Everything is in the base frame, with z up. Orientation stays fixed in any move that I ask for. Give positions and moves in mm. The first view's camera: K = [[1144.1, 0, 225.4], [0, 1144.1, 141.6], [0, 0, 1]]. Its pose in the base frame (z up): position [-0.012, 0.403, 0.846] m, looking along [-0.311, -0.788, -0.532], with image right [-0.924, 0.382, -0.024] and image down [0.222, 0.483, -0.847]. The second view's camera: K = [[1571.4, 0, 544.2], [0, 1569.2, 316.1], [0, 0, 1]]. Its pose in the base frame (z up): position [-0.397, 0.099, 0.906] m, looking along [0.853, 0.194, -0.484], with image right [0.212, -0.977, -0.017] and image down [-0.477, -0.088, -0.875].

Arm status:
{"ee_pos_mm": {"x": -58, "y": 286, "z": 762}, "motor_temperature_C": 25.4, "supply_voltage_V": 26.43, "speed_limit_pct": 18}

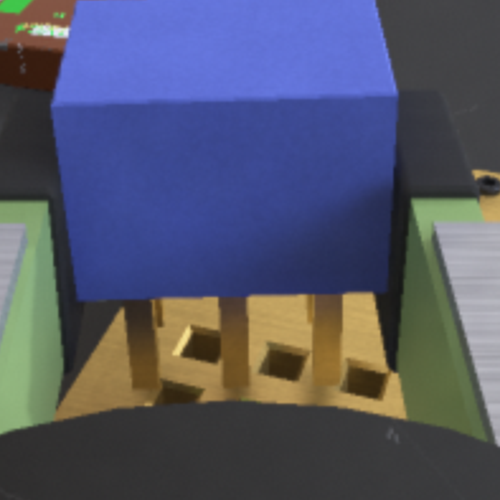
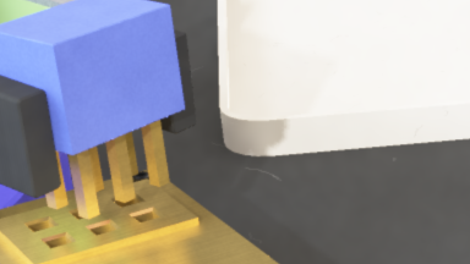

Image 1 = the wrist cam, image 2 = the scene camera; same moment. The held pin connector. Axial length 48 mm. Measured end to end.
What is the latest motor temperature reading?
25.4 C
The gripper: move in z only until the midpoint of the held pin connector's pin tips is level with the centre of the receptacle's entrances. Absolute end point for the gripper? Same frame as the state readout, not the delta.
{"x": -58, "y": 286, "z": 756}
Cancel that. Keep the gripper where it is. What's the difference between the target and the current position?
{"x": 0, "y": 0, "z": 0}
